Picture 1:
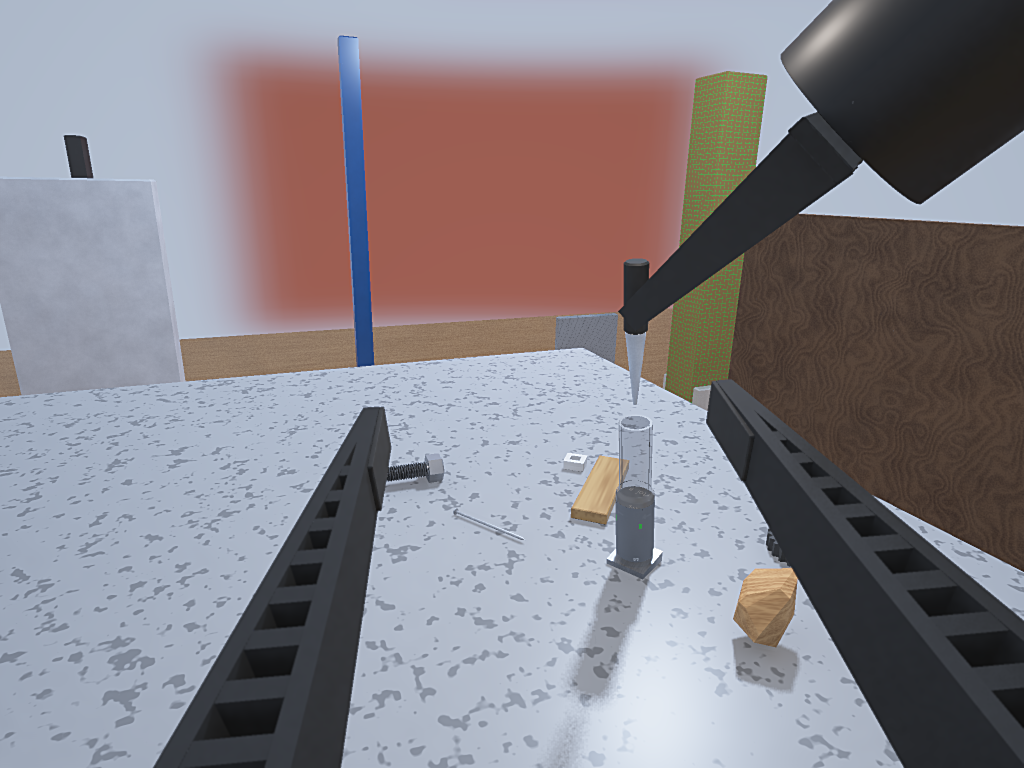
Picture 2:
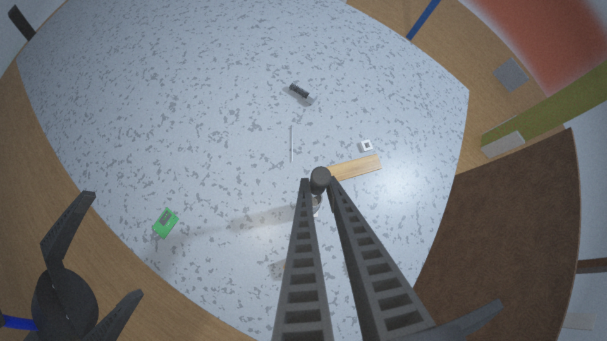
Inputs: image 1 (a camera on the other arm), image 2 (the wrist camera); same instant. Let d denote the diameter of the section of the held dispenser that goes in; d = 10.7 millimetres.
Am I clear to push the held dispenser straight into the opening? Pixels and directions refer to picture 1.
Yes. It's lined up and straight, so slide it straight in.
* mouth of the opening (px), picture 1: (635, 422)
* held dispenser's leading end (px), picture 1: (635, 404)
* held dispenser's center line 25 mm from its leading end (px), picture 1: (635, 361)
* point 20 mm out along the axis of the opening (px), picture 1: (635, 389)
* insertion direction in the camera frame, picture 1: [0.08, 0.91, 0.40]
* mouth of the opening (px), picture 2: (313, 198)
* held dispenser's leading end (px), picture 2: (313, 196)
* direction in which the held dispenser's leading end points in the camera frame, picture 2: [-0.01, 0.26, 0.97]
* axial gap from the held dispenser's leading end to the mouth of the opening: 11.5 mm
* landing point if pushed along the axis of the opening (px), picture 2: (312, 197)
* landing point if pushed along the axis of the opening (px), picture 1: (634, 423)
